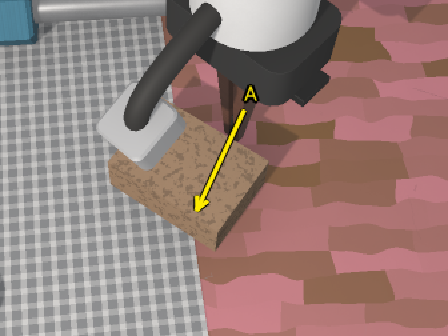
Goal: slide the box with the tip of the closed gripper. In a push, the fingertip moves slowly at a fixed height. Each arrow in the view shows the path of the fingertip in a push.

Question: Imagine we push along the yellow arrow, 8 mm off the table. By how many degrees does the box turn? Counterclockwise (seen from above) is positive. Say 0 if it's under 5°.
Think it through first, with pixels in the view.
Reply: The push goes from (243, 111) to (197, 209).
In the view, it goes mostly down.
The center of mass is at (187, 172). Projected to the push's height, it's at (187, 178).
The push's line passes right of the center of mass.
Pushing down, right of the center of mass, turns it clockwise.
Answer: -39
